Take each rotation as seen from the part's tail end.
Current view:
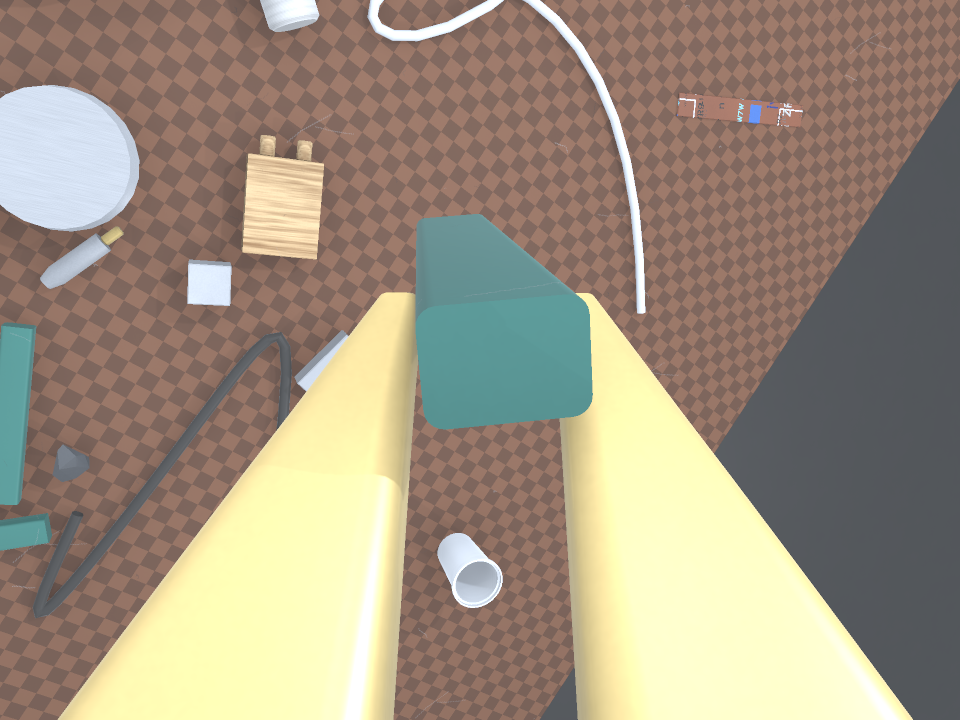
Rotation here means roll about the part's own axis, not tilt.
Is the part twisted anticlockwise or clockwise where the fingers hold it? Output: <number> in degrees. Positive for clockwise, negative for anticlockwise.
-4
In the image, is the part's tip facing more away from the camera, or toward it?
away
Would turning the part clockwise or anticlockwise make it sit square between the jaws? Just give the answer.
clockwise
